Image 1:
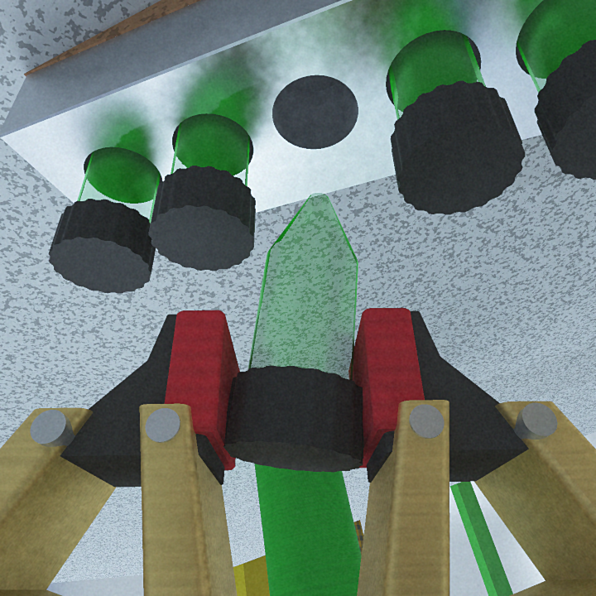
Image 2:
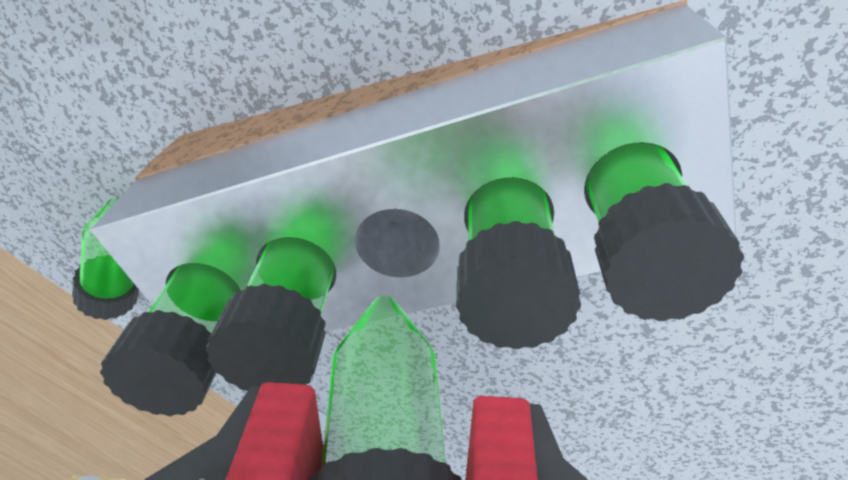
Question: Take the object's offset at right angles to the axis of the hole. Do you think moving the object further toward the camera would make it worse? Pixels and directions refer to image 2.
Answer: Yes
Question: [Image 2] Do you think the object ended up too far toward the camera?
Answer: Yes
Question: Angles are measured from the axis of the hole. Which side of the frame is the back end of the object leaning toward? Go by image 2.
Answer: Right
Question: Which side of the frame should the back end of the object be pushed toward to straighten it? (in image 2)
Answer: Left
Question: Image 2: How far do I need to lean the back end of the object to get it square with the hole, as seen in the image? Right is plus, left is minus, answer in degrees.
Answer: -6°
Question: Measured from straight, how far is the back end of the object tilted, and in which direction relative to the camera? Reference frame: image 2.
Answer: 4°, toward the camera
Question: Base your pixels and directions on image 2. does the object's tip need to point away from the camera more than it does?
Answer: no
